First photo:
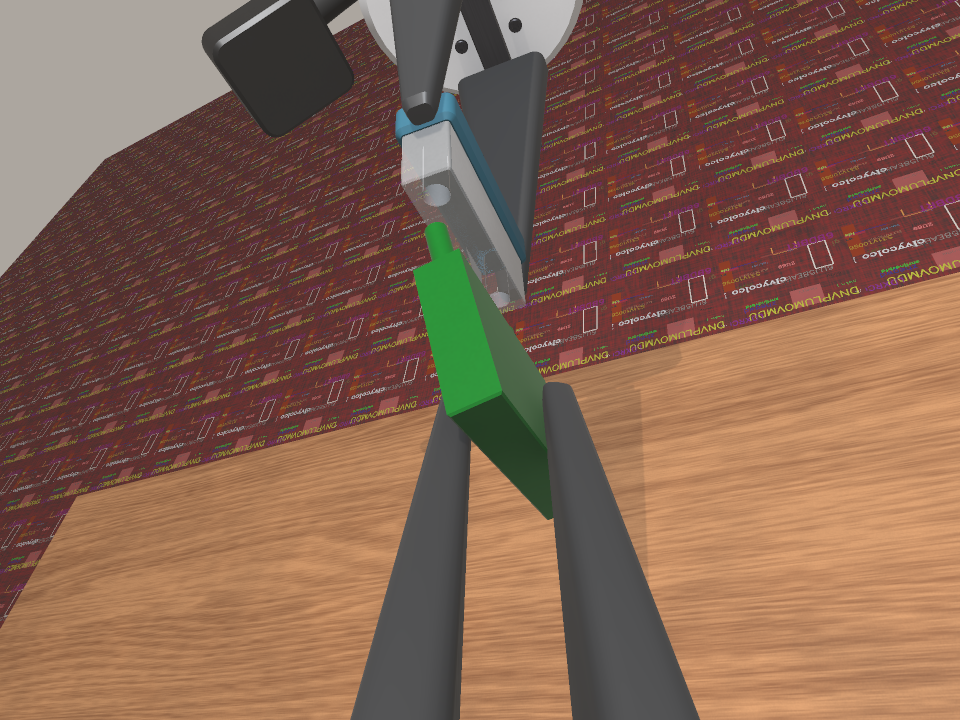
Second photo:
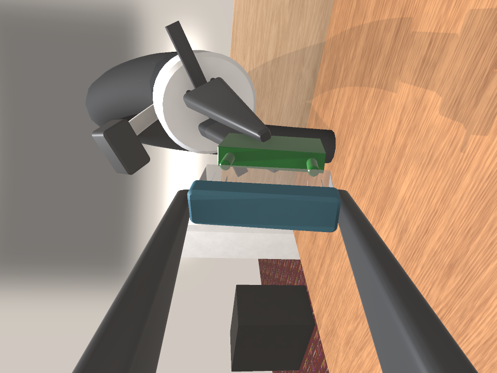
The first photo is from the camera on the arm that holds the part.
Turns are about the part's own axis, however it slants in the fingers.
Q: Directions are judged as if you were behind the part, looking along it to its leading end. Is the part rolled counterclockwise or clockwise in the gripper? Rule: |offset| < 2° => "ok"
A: Counterclockwise

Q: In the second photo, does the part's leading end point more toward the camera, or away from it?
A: Toward

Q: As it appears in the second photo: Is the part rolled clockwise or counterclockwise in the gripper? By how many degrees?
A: Clockwise, 23°

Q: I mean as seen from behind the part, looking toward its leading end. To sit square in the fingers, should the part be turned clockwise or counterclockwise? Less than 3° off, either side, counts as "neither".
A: Clockwise

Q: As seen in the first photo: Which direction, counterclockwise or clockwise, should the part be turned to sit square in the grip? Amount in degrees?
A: Clockwise, 23°
